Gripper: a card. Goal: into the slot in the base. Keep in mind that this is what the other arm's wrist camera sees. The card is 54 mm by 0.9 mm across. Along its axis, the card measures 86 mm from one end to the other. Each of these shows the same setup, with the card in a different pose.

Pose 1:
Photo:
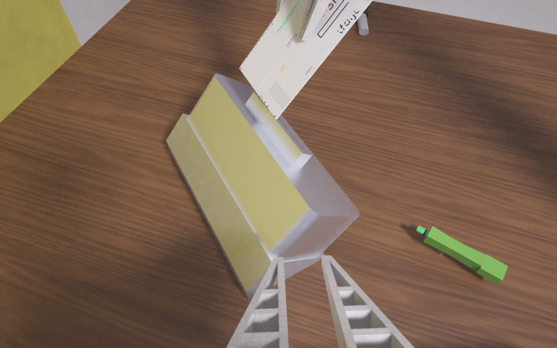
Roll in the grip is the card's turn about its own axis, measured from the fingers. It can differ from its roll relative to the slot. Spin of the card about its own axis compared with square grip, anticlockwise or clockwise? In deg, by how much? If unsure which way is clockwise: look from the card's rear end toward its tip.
Anticlockwise, 8°
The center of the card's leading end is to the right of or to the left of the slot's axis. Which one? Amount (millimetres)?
Left, 24.3 mm
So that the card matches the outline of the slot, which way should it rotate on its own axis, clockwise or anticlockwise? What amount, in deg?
Anticlockwise, 2°
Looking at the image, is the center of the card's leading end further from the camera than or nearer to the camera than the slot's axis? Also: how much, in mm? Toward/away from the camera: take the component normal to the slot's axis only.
Nearer, 5.2 mm
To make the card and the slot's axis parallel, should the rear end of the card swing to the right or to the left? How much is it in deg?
Left, 2°
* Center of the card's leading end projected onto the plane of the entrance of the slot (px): (250, 101)

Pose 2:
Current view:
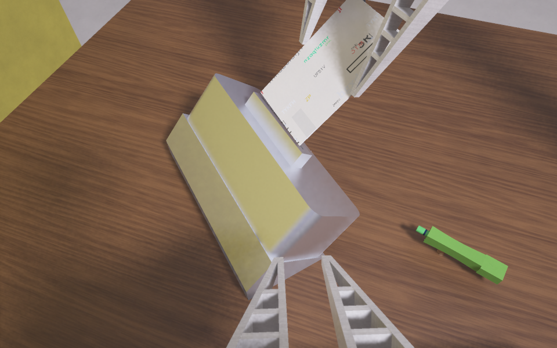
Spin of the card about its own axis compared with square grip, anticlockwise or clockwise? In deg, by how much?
0°
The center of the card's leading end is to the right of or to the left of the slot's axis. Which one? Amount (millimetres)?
Left, 3.1 mm
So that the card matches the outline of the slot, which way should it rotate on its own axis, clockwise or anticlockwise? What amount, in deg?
Anticlockwise, 2°
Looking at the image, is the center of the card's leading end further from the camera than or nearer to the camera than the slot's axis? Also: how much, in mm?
Nearer, 3.8 mm
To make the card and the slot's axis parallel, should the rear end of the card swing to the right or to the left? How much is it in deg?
Left, 7°
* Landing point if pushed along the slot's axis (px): (276, 120)

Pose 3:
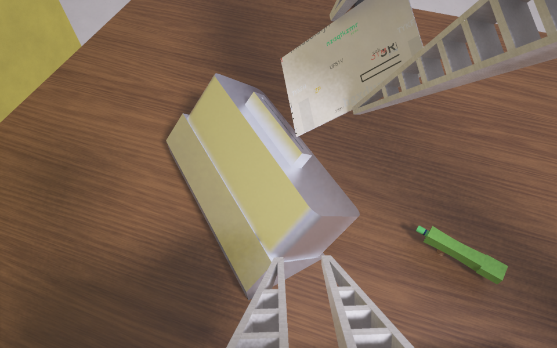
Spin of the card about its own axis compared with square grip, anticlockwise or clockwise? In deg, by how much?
0°
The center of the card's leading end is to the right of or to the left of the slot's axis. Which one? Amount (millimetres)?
Left, 6.2 mm
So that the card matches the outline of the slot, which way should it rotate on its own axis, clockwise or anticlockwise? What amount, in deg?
0°
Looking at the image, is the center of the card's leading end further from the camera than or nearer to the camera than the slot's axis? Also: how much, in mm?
Nearer, 6.4 mm
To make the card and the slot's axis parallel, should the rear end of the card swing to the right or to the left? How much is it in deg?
Left, 19°
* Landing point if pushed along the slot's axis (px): (272, 118)

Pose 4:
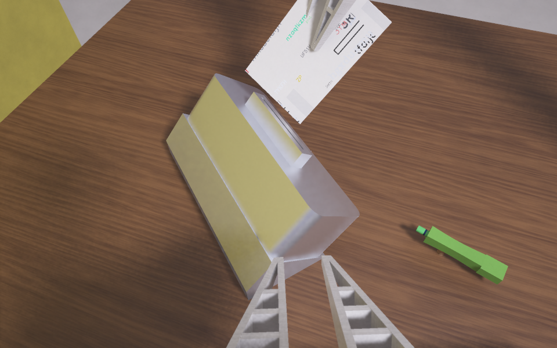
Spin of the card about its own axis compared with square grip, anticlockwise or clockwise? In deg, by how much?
Anticlockwise, 30°
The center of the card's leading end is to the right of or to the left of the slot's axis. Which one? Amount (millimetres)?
Left, 14.9 mm
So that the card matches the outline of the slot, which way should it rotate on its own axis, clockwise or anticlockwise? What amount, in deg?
Clockwise, 30°
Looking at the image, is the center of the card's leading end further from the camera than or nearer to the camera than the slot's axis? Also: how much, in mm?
Further, 18.7 mm
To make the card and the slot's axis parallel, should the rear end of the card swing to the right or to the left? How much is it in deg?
Left, 3°
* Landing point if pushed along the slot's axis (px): (269, 102)

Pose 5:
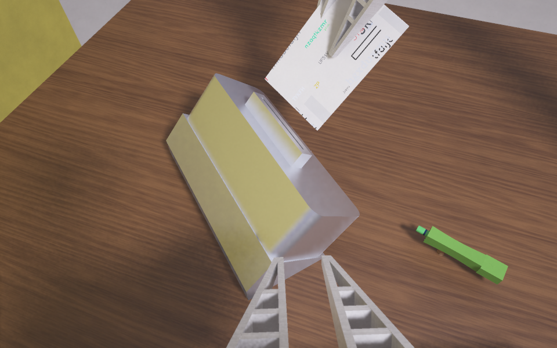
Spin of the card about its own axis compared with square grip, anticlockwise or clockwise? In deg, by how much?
Anticlockwise, 22°
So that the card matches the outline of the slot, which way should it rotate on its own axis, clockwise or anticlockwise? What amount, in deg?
Clockwise, 22°
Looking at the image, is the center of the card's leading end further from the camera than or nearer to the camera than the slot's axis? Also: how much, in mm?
Further, 21.0 mm
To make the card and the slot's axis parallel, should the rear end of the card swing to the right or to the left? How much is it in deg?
Left, 2°
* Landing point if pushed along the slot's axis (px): (284, 112)

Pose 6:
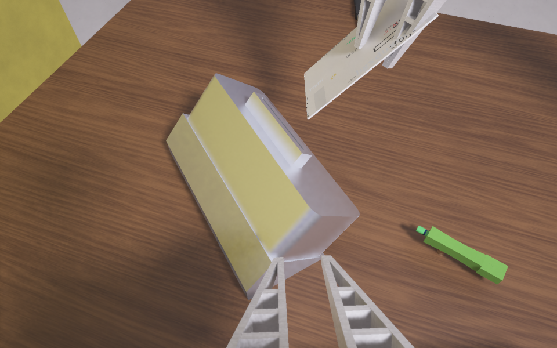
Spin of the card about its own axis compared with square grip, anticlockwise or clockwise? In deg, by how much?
Clockwise, 29°
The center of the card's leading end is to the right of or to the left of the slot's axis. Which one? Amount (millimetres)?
Right, 1.9 mm
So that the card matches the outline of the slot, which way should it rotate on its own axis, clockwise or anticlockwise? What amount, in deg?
Anticlockwise, 29°
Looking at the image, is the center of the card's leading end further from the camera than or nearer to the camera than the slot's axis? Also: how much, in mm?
Further, 2.5 mm
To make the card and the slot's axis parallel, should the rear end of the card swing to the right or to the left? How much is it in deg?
Left, 12°
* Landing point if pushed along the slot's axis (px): (284, 122)
